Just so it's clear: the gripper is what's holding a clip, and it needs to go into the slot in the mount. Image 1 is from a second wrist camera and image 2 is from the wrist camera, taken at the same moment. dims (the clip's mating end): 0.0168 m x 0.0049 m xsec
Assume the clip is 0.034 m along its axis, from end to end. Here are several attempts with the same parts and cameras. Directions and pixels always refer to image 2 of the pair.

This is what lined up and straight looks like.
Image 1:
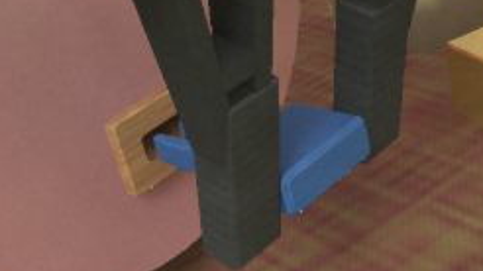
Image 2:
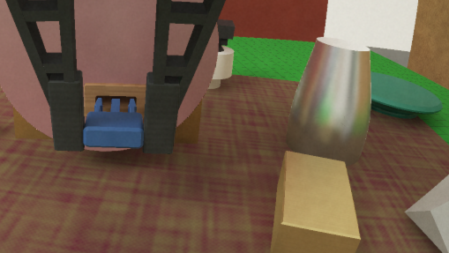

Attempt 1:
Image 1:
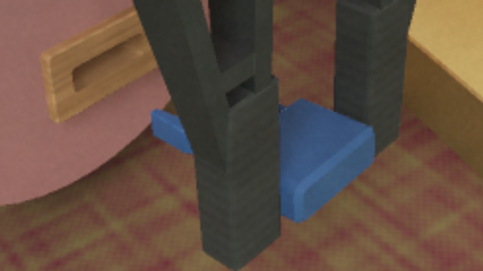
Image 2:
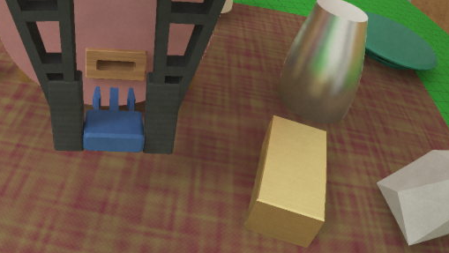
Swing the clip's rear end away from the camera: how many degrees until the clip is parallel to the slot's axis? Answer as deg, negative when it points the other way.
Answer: 4

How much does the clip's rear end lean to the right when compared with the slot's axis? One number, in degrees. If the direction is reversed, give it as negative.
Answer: 2

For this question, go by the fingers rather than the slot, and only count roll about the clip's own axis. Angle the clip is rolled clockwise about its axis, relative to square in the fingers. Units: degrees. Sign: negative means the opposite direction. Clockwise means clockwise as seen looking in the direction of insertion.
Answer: 2

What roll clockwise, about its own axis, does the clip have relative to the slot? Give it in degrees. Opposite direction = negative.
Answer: 0

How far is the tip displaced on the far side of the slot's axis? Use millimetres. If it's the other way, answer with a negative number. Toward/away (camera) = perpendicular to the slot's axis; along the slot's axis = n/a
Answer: 0.1

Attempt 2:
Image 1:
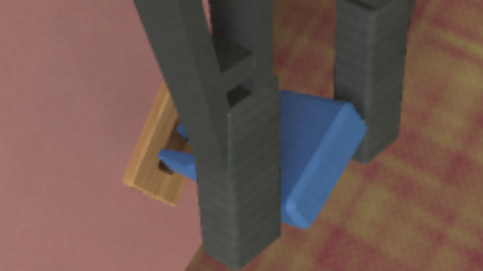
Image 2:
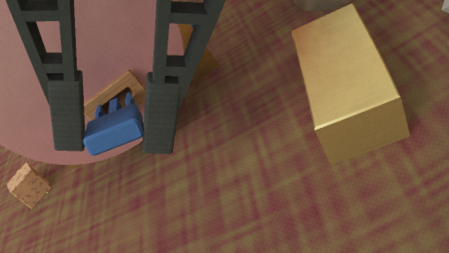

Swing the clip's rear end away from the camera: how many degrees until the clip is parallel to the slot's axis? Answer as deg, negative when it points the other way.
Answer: 9

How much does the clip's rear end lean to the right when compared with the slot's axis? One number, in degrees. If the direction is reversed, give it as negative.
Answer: -5

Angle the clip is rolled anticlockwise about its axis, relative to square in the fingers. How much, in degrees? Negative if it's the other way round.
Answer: 25

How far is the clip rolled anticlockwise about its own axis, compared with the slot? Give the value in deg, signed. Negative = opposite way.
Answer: -14

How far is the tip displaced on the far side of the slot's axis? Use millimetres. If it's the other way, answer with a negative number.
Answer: 0.1

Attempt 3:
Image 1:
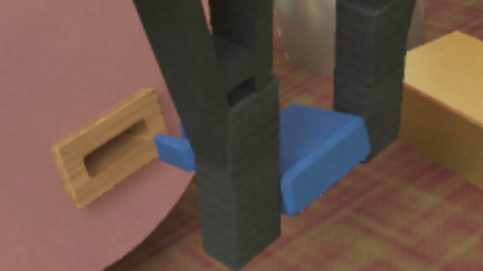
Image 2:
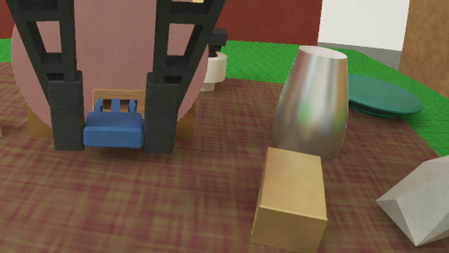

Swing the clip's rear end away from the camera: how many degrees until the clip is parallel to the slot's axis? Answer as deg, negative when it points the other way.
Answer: 0

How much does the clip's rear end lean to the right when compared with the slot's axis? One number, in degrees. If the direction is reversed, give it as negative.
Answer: 0

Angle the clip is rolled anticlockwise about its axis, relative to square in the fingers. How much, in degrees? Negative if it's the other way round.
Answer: 0

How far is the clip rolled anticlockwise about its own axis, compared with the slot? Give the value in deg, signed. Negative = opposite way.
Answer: 0

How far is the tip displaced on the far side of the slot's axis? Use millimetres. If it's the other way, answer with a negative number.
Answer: -10.9
